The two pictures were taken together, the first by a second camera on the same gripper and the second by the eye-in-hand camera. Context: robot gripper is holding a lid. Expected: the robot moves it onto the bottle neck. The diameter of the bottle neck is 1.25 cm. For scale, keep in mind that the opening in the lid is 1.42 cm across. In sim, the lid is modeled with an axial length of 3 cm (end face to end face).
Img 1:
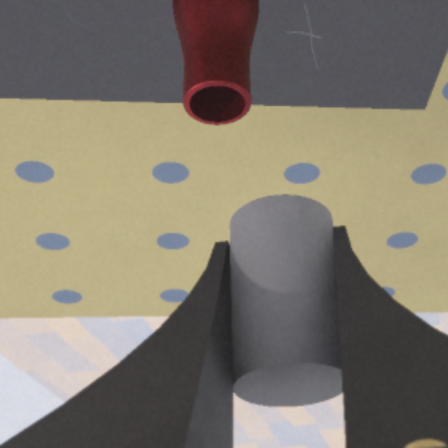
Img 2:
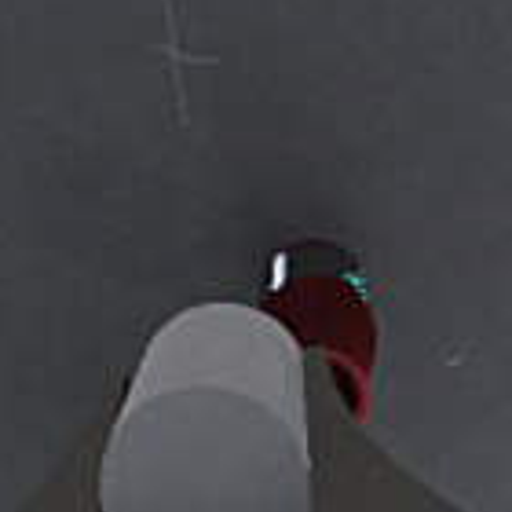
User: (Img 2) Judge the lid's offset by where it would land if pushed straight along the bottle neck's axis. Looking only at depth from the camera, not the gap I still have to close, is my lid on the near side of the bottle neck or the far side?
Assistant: It's on the near side.

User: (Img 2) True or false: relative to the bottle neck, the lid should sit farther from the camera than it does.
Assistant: True

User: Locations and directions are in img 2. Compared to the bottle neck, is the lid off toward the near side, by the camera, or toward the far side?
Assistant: Toward the near side, 7.5 mm.

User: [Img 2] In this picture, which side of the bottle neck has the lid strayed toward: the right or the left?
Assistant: It has strayed toward the left.
